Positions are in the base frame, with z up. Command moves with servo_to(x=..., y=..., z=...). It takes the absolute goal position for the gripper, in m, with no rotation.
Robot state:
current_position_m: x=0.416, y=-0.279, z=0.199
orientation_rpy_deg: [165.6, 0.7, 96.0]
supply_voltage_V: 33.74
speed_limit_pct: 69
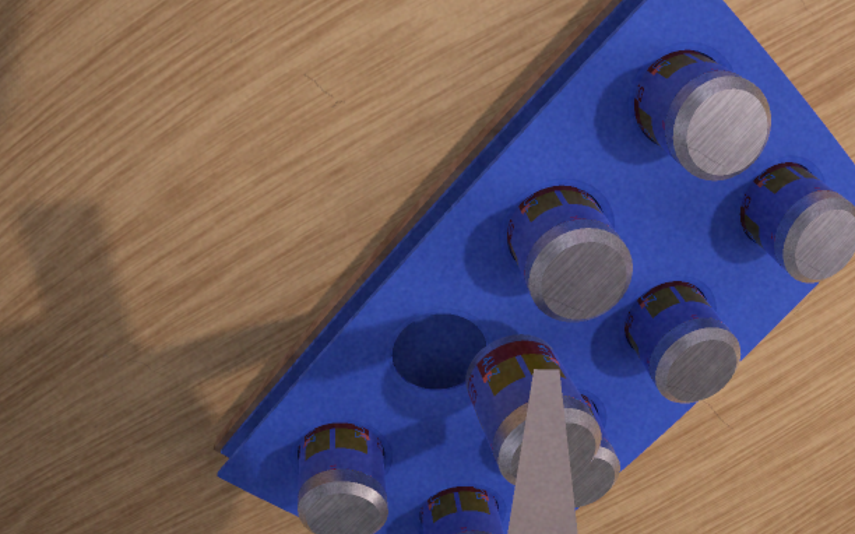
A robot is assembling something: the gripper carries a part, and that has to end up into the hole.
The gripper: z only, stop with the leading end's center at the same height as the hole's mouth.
servo_to(x=0.416, y=-0.279, z=0.190)
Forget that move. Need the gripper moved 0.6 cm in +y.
servo_to(x=0.416, y=-0.273, z=0.199)
